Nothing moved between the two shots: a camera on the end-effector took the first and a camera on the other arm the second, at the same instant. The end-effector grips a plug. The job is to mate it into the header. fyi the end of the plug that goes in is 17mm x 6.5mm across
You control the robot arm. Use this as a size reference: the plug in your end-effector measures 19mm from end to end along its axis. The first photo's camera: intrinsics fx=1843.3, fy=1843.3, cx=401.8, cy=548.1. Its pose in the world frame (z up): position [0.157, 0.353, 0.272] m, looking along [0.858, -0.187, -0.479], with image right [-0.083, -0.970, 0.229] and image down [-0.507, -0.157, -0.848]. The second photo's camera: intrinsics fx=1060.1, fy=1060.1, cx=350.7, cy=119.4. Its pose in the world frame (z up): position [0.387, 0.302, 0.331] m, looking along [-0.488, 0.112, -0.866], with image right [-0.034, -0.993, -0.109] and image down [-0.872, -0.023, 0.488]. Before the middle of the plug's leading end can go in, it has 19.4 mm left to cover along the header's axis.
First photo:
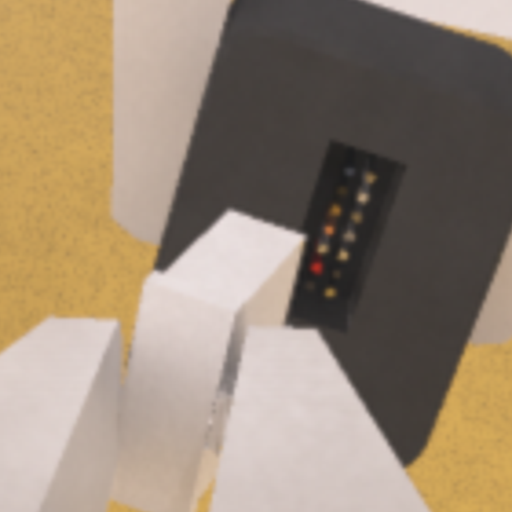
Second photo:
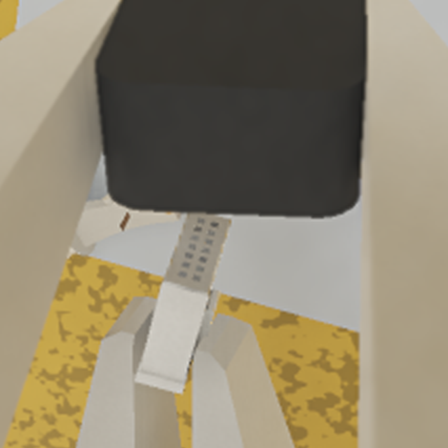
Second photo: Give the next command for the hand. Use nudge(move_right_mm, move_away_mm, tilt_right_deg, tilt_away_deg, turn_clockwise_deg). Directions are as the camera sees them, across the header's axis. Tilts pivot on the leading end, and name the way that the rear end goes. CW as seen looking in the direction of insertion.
nudge(6.8, -1.9, 14, -3, 4)

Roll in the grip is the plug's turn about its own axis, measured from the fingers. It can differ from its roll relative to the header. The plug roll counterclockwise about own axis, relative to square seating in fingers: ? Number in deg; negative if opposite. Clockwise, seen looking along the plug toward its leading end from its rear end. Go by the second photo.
-12
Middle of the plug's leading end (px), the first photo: (246, 315)
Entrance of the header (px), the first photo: (339, 239)
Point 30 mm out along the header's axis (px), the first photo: (326, 389)
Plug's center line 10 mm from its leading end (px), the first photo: (206, 360)
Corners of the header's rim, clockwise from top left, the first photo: (330, 139), (407, 164), (346, 333), (273, 311)
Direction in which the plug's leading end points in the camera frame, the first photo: [0.24, -0.46, 0.85]
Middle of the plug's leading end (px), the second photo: (199, 248)
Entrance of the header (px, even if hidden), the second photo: (246, 139)
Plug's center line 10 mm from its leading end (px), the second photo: (185, 299)
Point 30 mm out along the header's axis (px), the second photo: (249, 311)
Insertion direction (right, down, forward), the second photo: [0.04, -0.84, -0.53]
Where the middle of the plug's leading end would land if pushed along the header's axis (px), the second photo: (193, 133)
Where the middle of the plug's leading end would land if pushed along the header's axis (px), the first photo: (262, 225)

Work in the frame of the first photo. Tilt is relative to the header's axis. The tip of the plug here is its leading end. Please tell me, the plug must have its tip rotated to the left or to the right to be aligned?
To the left.

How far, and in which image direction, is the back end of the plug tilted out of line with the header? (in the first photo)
14° to the left
